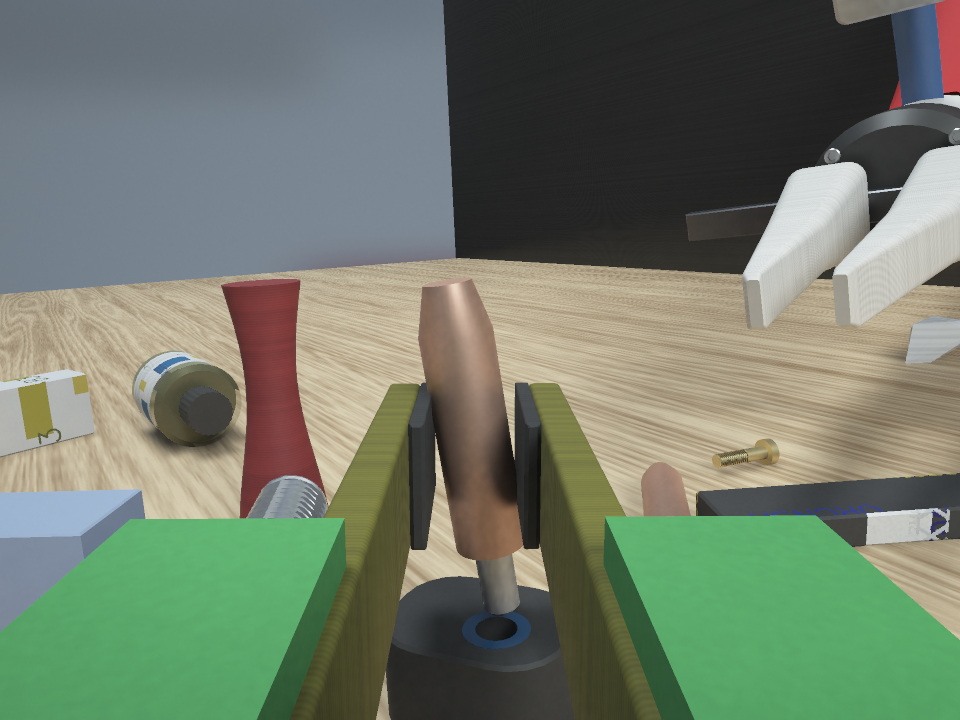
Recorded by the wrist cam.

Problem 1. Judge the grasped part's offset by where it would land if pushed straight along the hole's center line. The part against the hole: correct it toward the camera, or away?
toward the camera
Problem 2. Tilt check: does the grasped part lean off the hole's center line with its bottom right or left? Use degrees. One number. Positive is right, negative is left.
+7
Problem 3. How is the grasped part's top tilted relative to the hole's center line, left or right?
Left
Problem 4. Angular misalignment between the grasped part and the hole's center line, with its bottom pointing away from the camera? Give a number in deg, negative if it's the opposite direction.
+1
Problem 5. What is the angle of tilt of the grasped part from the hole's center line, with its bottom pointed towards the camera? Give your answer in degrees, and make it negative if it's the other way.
-1
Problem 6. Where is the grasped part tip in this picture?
[502, 608]
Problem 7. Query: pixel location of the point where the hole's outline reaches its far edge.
[496, 617]
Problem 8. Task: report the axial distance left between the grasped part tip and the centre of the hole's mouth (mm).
2
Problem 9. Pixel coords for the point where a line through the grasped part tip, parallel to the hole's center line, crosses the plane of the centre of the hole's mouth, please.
[503, 618]
